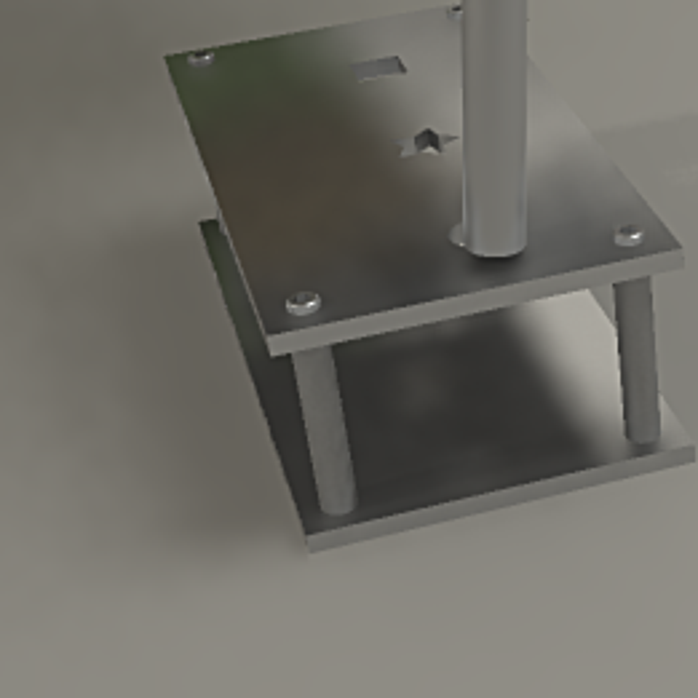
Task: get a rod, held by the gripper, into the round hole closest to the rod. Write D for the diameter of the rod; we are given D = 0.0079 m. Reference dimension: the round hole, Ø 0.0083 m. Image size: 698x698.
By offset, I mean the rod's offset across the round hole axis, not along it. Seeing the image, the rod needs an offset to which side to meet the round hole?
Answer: The left
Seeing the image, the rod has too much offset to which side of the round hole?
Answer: The right
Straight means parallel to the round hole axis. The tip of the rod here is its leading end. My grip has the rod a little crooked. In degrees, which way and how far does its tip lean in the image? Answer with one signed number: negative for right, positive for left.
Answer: 6°
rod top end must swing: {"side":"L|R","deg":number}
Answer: {"side":"L","deg":6}
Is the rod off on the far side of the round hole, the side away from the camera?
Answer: No
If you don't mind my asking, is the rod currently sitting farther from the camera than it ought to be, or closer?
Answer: closer
